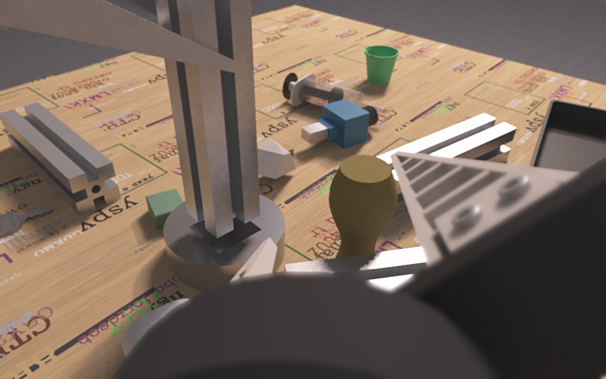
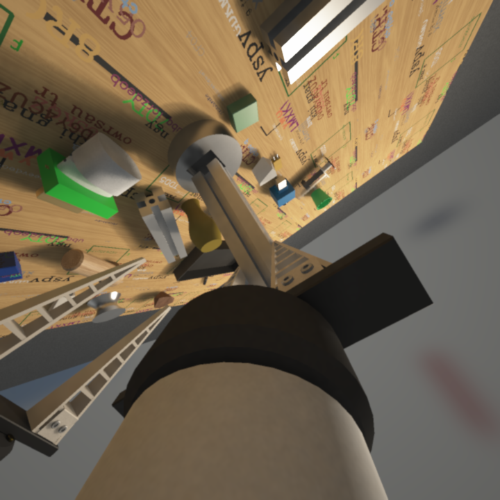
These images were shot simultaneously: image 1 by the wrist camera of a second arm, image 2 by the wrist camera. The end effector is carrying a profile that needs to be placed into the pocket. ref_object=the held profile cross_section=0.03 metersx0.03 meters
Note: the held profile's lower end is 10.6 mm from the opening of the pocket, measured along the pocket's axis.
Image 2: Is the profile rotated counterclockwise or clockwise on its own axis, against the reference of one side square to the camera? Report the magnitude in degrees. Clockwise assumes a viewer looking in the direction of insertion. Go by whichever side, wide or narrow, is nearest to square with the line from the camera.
11° counterclockwise
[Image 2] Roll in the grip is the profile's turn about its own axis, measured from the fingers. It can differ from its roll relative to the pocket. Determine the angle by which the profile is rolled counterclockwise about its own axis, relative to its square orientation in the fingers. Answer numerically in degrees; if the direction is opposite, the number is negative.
0
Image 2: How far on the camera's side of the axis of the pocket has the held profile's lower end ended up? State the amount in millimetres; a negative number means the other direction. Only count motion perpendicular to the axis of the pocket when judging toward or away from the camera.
0.0
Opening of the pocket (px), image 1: [225, 228]
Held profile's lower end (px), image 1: [223, 214]
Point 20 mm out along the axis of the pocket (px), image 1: [222, 201]
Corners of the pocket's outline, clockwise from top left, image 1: [188, 226], [230, 206], [261, 229], [218, 253]
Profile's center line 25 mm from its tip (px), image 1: [220, 178]
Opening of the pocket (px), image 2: [206, 168]
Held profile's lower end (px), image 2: [211, 175]
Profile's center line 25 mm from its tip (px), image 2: [222, 194]
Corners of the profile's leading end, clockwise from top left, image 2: [190, 178], [215, 157], [229, 173], [207, 191]
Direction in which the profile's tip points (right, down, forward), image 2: [-0.48, -0.82, 0.33]
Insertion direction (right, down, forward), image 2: [-0.48, -0.82, 0.33]
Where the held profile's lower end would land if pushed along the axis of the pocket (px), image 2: [206, 168]
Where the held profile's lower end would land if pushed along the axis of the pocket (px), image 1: [225, 228]
